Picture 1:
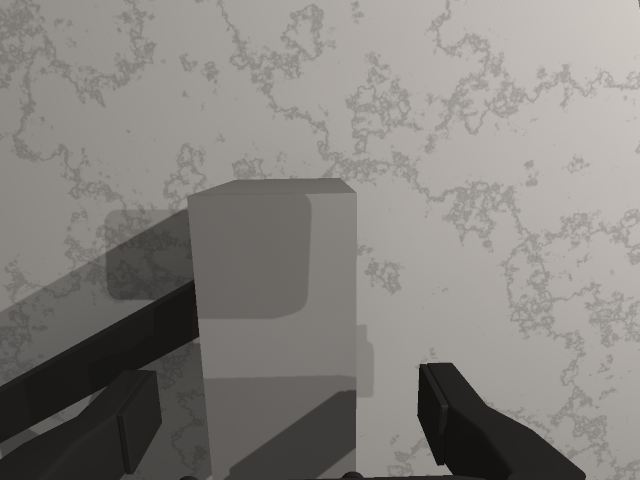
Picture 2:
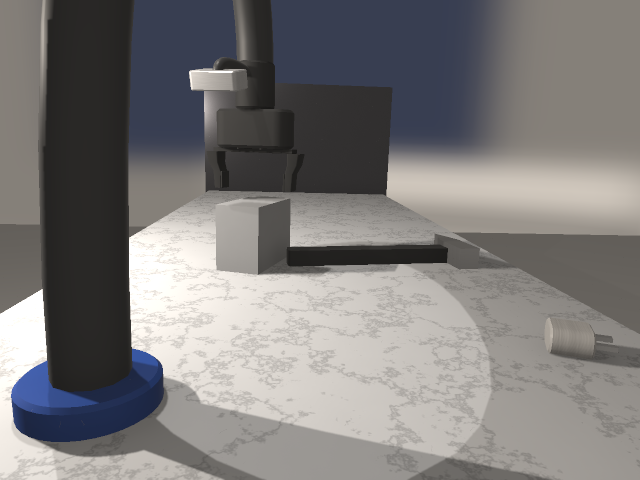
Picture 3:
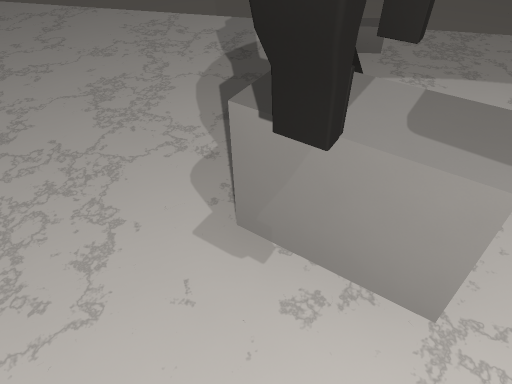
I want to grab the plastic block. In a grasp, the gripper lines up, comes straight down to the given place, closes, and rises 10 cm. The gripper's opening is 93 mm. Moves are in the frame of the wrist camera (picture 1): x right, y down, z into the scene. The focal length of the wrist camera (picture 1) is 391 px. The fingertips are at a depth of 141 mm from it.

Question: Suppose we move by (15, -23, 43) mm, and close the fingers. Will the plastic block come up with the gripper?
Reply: No.

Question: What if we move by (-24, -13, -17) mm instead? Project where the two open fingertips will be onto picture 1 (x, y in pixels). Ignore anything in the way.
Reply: (60, 378) and (354, 370)

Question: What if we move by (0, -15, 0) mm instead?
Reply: (159, 353) and (417, 347)

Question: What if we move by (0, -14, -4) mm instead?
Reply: (155, 359) and (420, 353)
